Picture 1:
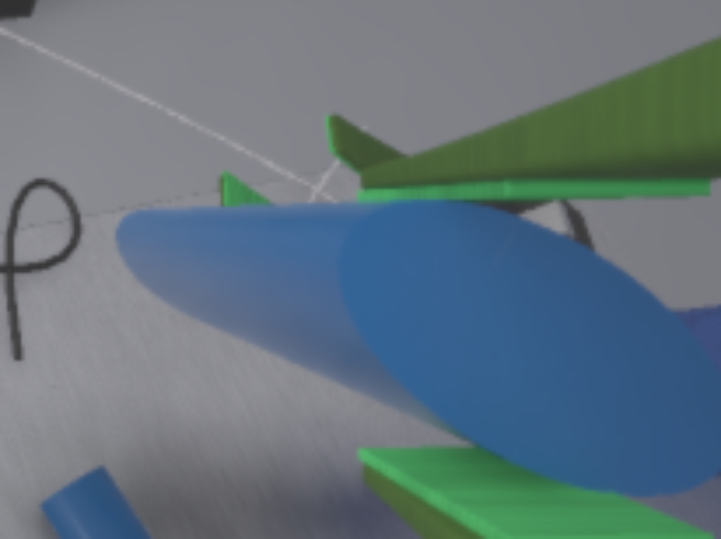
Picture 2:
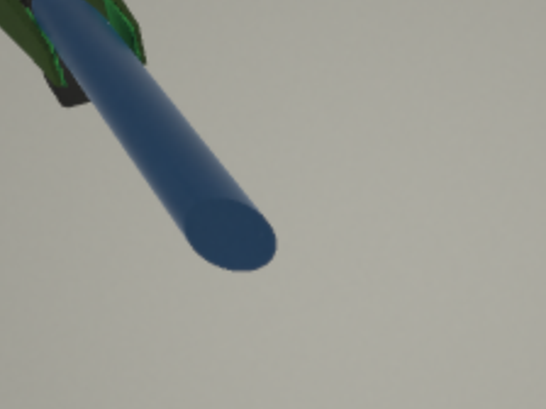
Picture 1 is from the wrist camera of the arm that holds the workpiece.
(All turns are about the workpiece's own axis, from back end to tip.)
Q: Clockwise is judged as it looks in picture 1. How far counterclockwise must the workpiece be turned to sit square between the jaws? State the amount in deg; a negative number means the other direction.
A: 31

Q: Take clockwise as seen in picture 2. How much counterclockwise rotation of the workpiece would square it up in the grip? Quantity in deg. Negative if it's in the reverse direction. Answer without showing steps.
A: -31

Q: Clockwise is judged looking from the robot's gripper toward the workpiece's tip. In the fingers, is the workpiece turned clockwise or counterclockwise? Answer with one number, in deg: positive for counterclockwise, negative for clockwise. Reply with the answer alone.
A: -31
